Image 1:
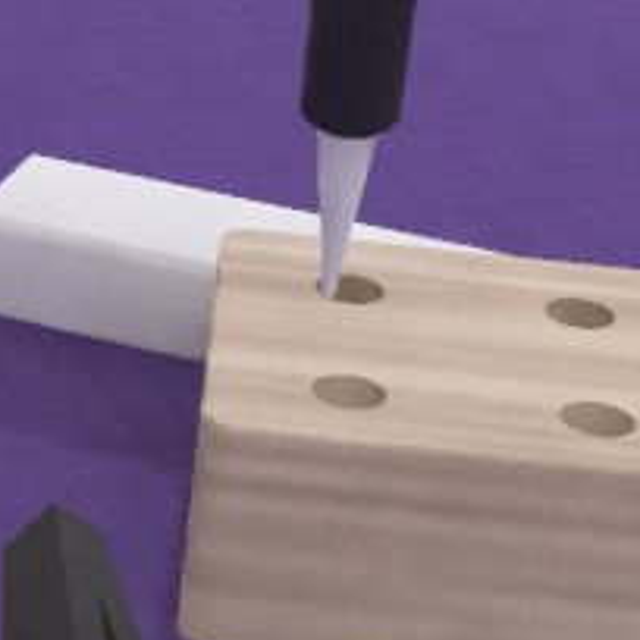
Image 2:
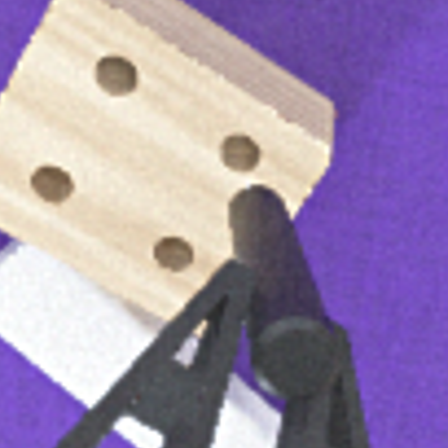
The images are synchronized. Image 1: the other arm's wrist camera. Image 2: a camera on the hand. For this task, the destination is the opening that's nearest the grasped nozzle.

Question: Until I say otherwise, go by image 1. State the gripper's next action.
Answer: Swing the grasped nozzle's rear end 14° away from the camera, pivoting on its tip. Shift the grasped nozzle 3 mm right. Then guide it straight in.
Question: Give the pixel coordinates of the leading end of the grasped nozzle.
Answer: [328, 293]
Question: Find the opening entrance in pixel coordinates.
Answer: [348, 391]
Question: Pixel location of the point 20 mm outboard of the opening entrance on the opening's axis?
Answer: [373, 211]
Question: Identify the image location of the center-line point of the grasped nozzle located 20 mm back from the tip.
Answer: [347, 129]
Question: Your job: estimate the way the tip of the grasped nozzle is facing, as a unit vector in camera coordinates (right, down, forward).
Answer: [0.00, 0.76, 0.65]
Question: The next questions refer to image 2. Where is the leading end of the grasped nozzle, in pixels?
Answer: [250, 186]
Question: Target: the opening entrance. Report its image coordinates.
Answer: [240, 153]
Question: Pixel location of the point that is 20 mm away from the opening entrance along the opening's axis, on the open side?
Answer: [228, 195]
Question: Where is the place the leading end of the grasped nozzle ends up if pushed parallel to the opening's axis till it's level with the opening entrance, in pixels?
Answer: [255, 164]
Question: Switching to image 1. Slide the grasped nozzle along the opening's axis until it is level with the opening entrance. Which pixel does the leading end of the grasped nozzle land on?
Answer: [315, 387]
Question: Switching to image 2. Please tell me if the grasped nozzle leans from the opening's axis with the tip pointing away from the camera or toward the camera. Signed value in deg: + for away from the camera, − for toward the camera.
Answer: 13
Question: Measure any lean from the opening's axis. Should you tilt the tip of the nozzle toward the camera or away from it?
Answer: toward
